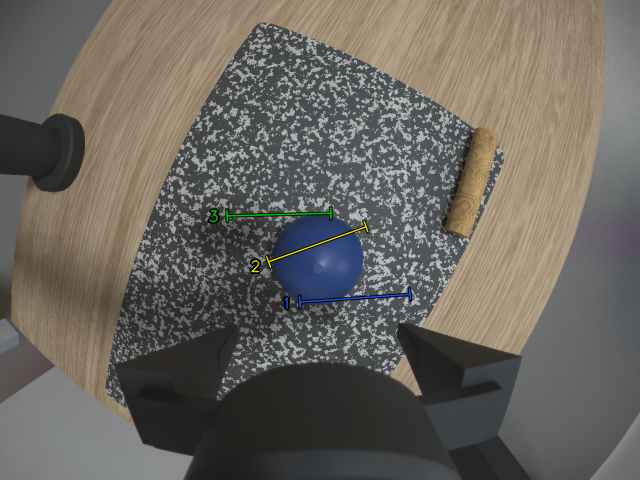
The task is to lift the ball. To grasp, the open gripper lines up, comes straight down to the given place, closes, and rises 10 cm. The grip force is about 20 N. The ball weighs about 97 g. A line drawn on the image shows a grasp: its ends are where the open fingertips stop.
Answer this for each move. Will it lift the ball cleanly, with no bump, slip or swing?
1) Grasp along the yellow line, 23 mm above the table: Yes
